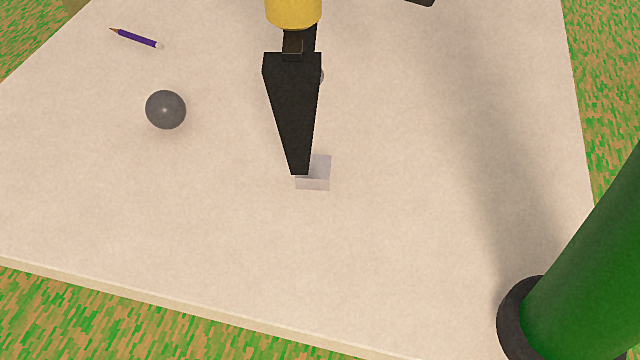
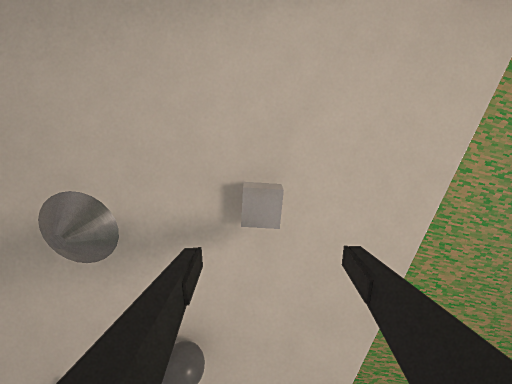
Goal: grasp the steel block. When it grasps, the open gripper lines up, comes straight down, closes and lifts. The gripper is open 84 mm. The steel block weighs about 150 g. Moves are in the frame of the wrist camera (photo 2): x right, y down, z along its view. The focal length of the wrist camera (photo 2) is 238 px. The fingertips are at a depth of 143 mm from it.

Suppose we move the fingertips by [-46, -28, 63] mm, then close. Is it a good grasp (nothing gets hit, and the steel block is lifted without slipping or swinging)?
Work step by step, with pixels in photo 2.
Open fingertips: [165, 204] and [262, 203]
Their height above the table: 3 mm
Way in: a finger hits the steel block at [265, 216].
Answer: No
